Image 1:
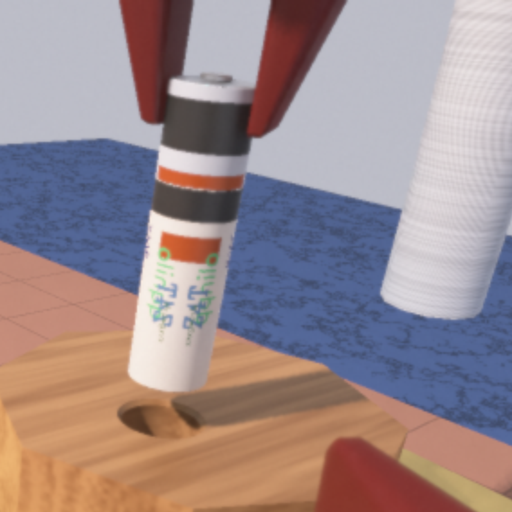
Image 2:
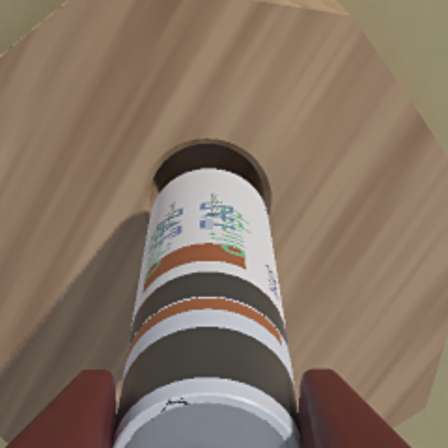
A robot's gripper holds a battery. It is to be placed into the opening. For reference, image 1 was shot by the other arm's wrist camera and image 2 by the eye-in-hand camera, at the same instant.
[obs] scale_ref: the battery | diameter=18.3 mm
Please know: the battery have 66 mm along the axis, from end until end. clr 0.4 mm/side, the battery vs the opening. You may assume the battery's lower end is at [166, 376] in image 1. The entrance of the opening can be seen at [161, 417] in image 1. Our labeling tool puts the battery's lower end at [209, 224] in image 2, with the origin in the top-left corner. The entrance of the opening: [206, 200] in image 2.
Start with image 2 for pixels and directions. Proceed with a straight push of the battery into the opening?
Yes. It's lined up and straight, so guide it straight in.
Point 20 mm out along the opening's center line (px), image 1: [174, 340]
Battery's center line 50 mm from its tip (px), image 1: [203, 157]
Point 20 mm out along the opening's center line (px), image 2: [207, 247]
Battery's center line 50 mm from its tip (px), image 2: [207, 394]
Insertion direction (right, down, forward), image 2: [0.02, -0.50, 0.87]
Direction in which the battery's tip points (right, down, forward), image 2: [0.02, -0.49, 0.87]
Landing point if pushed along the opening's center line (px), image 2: [208, 200]
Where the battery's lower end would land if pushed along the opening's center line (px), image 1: [160, 417]
